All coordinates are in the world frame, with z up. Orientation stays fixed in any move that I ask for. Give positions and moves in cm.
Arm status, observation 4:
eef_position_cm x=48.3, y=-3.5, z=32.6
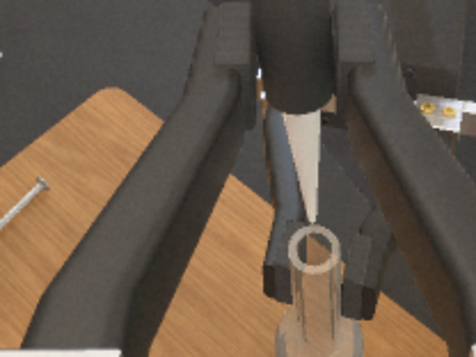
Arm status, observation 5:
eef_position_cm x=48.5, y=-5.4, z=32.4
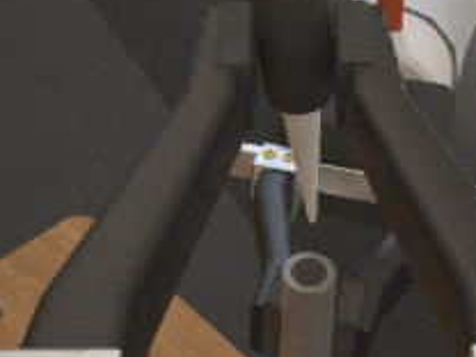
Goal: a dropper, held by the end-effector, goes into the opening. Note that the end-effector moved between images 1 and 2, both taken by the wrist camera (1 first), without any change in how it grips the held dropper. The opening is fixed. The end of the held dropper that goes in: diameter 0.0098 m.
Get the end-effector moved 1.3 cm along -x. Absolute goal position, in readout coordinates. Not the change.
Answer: x=47.2, y=-5.4, z=32.4
